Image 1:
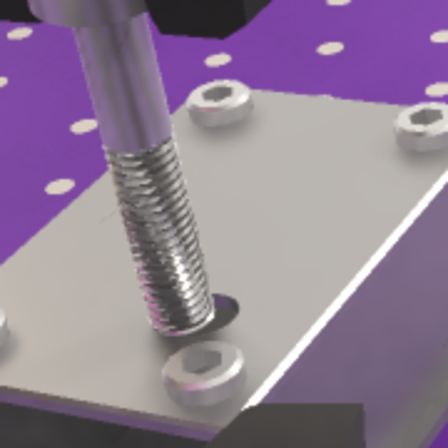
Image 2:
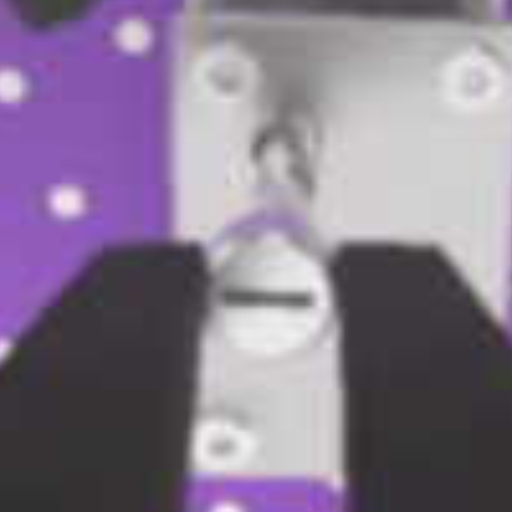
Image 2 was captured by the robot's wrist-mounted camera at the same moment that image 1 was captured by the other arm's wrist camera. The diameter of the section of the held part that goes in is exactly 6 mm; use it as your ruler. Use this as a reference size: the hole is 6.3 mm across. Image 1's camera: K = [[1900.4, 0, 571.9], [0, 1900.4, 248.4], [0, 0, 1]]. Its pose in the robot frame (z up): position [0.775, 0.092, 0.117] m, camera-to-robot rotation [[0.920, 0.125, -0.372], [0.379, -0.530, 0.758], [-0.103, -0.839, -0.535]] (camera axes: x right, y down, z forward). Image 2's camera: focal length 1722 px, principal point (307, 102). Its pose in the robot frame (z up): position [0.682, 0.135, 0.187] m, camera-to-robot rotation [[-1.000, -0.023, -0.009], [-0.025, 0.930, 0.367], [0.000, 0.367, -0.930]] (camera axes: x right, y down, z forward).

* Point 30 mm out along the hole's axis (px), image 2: (276, 287)
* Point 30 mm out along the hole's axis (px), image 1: (127, 8)
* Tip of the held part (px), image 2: (295, 141)
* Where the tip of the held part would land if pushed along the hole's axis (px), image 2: (295, 139)

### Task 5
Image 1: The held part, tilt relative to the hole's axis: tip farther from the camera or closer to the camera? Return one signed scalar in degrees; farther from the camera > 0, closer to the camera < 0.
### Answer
+4

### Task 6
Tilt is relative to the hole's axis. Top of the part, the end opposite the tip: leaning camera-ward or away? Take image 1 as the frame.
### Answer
Camera-ward

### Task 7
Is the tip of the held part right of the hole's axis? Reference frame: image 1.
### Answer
No

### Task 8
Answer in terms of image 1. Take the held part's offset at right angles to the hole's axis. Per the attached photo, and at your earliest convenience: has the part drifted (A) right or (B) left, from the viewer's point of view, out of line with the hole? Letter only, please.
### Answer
B
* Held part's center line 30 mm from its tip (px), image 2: (274, 259)
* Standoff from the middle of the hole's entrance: 0.3 mm
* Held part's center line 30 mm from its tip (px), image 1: (109, 21)
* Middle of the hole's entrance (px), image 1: (204, 314)
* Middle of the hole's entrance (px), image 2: (281, 150)
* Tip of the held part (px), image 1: (182, 316)
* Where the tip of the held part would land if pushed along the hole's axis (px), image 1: (183, 319)

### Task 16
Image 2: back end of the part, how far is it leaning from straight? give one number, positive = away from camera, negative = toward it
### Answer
-3°

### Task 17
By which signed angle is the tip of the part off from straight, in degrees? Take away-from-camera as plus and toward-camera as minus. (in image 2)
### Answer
+3°
